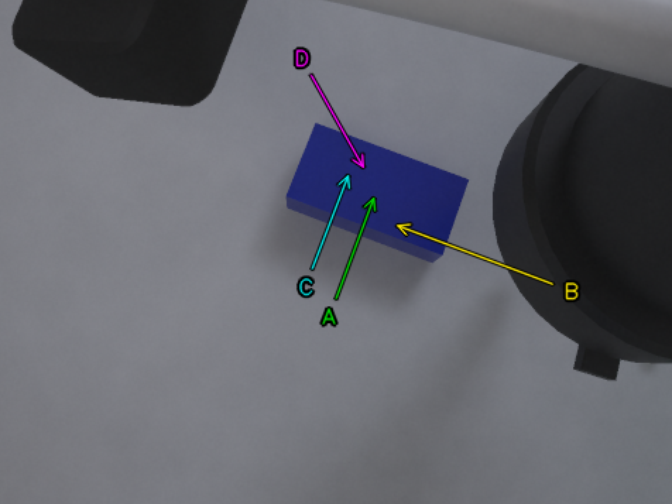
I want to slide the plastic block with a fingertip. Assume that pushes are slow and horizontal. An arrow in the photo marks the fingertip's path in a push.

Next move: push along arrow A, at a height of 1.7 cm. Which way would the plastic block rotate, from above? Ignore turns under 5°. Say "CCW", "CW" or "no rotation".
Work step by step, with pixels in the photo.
The push goes from (336, 298) to (373, 198).
In the photo, it goes mostly up.
The center of mass is at (375, 194). Projected to the push's height, it's at (376, 190).
The push's line passes through the center of mass.
Pushing up, through the center of mass, slides it with almost no turn.
Answer: no rotation
